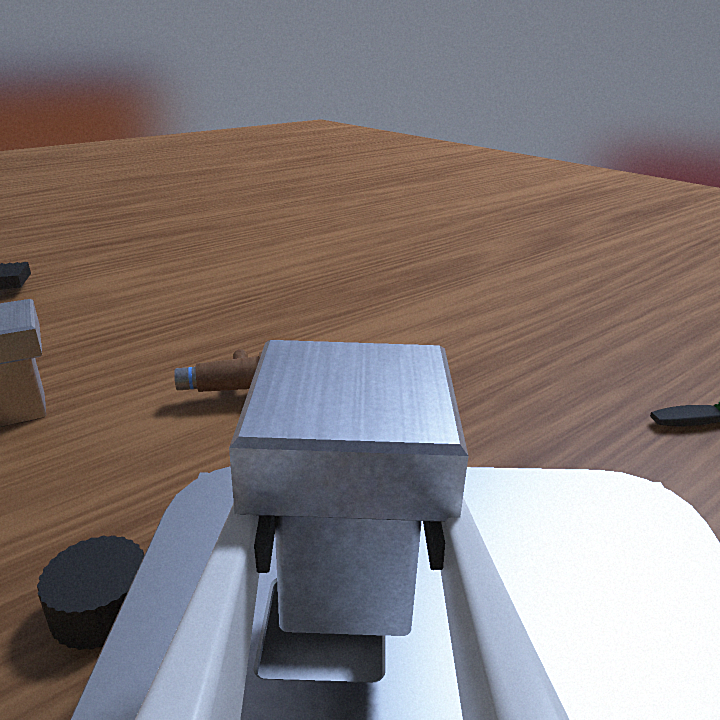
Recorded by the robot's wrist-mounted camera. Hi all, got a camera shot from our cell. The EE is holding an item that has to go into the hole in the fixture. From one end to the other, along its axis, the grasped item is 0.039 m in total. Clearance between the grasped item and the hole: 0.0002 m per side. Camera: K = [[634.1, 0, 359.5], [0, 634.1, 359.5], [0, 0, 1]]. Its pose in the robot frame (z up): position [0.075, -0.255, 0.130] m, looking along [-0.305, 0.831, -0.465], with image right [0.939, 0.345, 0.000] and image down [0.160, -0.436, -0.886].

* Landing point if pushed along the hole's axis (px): (348, 631)
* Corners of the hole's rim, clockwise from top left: (274, 578), (382, 581), (382, 680), (254, 676)

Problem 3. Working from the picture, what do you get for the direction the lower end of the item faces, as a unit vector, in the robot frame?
[-0.03, -0.01, -1.00]

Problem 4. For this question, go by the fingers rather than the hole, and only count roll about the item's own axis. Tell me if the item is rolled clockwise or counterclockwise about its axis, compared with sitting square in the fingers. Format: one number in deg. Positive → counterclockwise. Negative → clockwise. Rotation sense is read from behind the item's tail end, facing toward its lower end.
-2

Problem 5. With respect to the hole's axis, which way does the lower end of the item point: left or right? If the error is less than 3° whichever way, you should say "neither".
neither

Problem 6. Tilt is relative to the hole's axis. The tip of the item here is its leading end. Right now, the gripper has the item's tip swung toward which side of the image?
Left
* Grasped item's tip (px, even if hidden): (347, 584)
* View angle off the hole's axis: 40°
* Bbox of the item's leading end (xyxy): [281, 540, 408, 635]

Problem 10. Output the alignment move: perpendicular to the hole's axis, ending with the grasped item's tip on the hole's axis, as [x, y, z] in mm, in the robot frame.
[-4.6, -0.1, 0.0]
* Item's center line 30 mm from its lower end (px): (351, 436)

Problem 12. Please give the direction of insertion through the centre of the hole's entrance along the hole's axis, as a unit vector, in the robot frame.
[0.00, 0.00, -1.00]

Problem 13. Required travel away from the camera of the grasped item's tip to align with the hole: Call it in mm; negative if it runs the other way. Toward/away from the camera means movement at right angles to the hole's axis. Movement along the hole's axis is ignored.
2

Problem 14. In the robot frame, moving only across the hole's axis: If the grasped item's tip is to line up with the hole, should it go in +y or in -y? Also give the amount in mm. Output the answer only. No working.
0 mm
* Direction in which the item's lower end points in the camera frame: [-0.03, 0.88, 0.47]
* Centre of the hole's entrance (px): (323, 624)
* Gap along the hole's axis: 12 mm
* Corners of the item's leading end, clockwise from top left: (295, 540), (403, 543), (408, 635), (281, 631)
